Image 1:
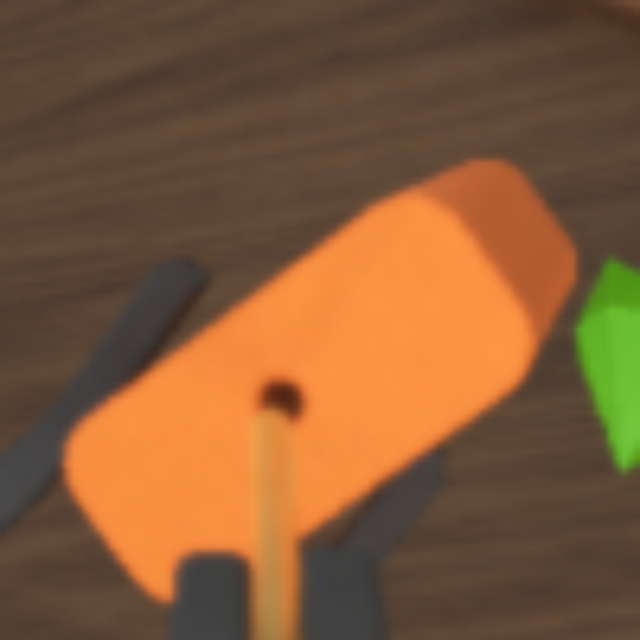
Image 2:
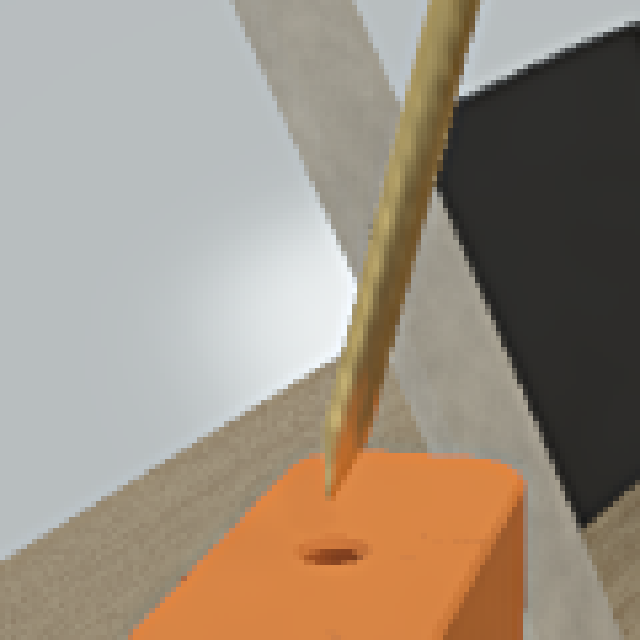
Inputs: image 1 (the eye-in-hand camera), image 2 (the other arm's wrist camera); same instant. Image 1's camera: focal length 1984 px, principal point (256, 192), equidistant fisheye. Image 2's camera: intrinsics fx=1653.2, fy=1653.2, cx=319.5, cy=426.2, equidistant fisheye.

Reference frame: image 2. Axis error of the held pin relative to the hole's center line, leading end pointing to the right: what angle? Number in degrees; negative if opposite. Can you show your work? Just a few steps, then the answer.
Leading end at (329, 498)
30 mm back along its center line: (436, 73)
If it were straight, that would be at (312, 61)
The difference has a component of 124.1 px to the right
At about 15.46 px/mm, that's 124.1 / 15.46 = 8.0 mm
Its rear end leans asin(8.0 / 30) = 15° that way, so its leading end points to the left
Final answer: -15
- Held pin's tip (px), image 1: (270, 409)
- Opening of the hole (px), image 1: (279, 403)
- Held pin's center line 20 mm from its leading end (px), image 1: (273, 496)
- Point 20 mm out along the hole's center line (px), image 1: (225, 447)
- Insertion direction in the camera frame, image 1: [0.22, -0.07, 0.97]
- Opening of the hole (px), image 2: (332, 550)
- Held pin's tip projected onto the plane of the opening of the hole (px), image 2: (331, 550)
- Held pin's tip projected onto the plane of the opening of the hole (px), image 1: (279, 401)
